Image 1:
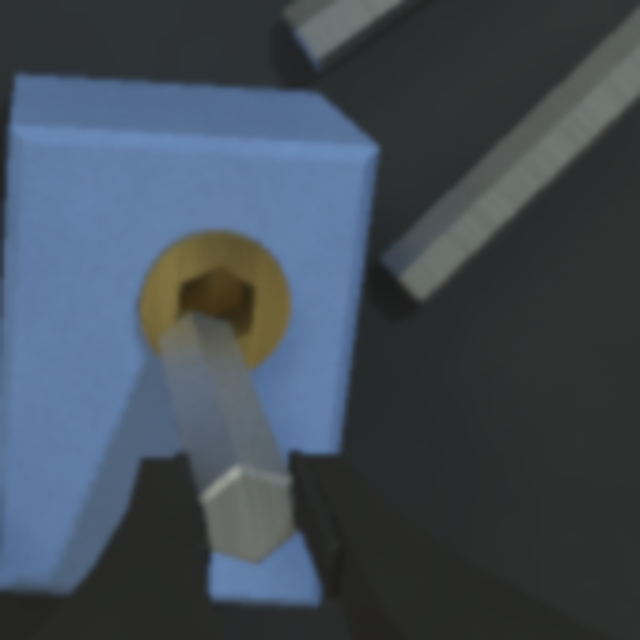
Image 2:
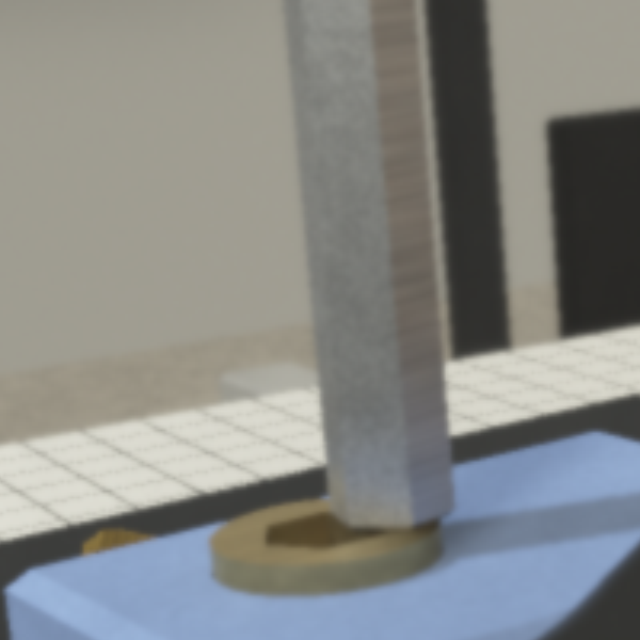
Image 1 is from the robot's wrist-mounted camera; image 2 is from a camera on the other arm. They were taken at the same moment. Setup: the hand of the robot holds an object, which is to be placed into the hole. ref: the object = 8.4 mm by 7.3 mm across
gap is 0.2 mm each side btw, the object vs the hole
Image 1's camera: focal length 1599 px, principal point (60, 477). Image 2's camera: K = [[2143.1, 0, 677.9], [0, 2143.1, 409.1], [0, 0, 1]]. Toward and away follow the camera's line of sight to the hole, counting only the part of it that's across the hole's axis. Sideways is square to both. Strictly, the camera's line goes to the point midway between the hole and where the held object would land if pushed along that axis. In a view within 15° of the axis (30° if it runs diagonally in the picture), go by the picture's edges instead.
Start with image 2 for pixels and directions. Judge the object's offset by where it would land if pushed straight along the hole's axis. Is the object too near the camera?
No

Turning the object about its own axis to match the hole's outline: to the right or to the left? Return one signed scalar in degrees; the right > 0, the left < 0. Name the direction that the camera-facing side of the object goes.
-16
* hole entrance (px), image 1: (216, 308)
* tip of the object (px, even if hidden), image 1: (197, 349)
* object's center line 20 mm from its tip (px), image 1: (217, 414)
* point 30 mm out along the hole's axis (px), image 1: (252, 405)
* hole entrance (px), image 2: (325, 529)
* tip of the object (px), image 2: (393, 517)
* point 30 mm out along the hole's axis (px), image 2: (282, 68)
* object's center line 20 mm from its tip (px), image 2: (367, 217)
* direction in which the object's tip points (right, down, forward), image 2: [0.05, 0.97, 0.24]
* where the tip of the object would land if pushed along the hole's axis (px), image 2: (393, 519)
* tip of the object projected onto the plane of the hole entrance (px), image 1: (197, 348)
